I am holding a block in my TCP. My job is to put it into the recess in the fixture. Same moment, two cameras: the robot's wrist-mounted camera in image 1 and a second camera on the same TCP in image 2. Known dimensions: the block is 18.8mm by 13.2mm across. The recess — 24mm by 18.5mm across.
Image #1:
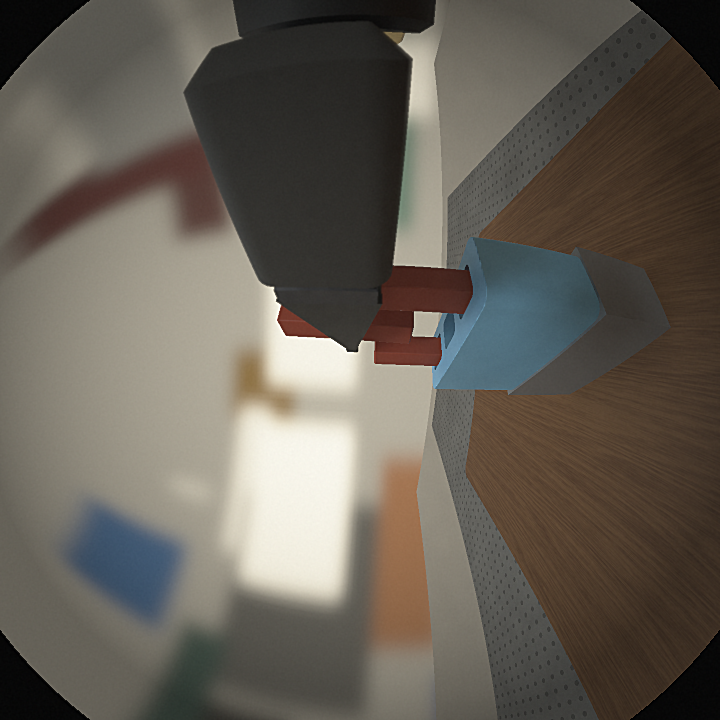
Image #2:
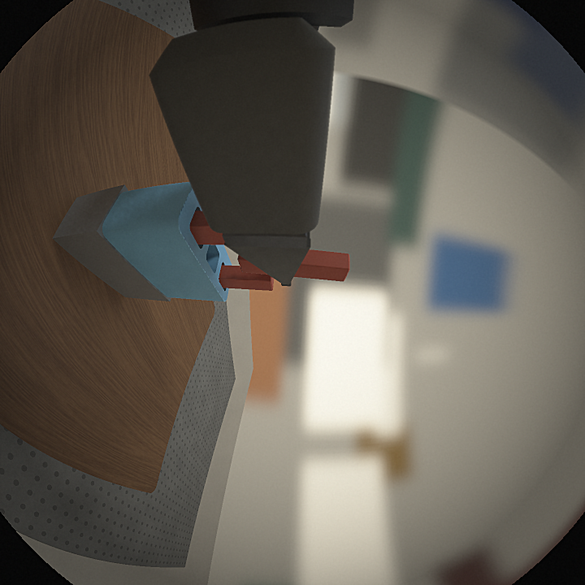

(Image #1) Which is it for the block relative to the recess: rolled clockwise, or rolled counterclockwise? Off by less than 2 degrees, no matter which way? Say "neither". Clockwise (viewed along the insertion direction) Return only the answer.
neither
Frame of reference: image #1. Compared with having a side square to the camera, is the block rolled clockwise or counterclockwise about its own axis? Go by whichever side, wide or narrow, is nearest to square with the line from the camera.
counterclockwise
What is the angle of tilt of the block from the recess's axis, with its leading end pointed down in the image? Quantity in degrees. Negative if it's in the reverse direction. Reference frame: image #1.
2
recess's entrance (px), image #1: (448, 327)
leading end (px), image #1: (411, 326)
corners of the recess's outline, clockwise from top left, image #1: (452, 301), (455, 330), (445, 351), (443, 324)
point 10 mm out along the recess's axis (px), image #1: (431, 326)
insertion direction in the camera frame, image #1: [1.00, 0.04, -0.06]
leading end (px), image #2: (241, 258)
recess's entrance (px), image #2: (213, 256)
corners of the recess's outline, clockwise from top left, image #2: (211, 236), (220, 254), (215, 275), (205, 258)
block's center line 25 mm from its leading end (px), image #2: (275, 261)
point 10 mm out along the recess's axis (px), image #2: (226, 256)
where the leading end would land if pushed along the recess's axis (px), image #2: (213, 257)
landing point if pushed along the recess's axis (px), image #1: (448, 328)
